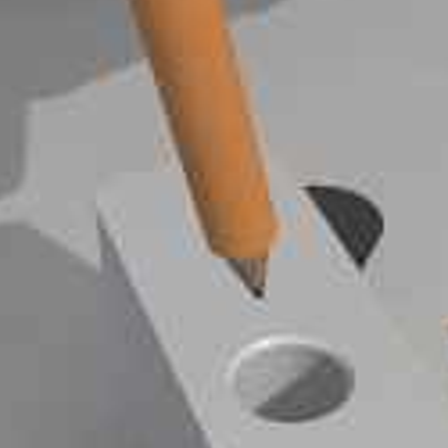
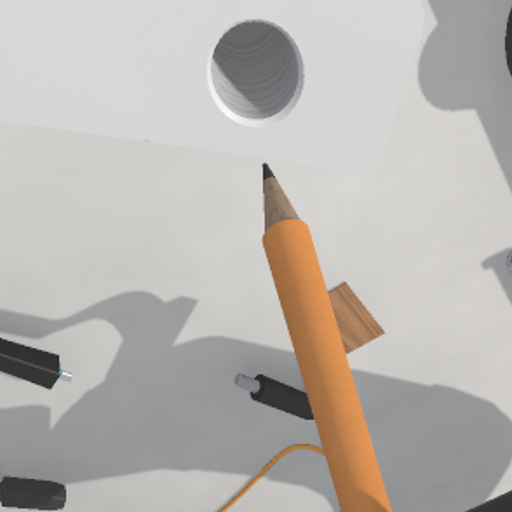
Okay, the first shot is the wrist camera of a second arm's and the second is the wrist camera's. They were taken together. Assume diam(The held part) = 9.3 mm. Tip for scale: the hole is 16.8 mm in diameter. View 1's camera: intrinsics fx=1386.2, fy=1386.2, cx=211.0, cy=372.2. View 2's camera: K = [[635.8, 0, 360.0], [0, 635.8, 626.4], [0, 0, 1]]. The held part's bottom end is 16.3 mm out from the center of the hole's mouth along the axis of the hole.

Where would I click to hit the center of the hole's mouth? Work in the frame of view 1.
(291, 377)
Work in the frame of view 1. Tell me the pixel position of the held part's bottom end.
(259, 296)
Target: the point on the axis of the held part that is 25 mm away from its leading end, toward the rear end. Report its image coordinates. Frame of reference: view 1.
(225, 174)
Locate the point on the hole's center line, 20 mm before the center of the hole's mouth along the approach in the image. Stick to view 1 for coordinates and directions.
(292, 268)
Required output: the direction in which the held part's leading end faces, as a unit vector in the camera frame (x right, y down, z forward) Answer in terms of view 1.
[0.19, 0.54, 0.82]
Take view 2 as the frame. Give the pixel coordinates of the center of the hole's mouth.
(256, 76)
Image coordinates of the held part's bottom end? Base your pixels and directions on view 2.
(264, 164)
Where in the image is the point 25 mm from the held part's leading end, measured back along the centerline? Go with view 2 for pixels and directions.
(302, 291)
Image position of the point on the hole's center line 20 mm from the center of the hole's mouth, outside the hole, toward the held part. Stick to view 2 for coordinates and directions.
(273, 155)
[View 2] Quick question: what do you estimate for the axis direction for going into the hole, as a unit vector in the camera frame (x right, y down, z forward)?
[-0.20, -0.95, 0.26]
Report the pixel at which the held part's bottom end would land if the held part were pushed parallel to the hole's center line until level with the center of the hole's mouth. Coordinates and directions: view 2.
(251, 102)
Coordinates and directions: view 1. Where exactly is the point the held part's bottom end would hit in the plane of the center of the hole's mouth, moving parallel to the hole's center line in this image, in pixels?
(260, 384)
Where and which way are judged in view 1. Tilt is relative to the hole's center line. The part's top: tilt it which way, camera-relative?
Away from the camera.
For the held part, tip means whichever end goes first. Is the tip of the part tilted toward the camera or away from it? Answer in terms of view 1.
away
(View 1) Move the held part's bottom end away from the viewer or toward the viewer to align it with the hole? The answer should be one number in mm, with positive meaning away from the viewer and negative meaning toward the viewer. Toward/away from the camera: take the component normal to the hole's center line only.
1
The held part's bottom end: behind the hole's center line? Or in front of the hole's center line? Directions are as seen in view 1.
in front
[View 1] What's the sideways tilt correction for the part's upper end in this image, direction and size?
Right, 9°
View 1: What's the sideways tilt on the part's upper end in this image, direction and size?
Left, 9°
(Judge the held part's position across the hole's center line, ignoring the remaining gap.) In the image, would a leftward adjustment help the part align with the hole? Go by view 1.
No
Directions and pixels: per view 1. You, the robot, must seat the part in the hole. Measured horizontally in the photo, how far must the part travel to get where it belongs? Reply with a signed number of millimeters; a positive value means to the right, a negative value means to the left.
+4 mm
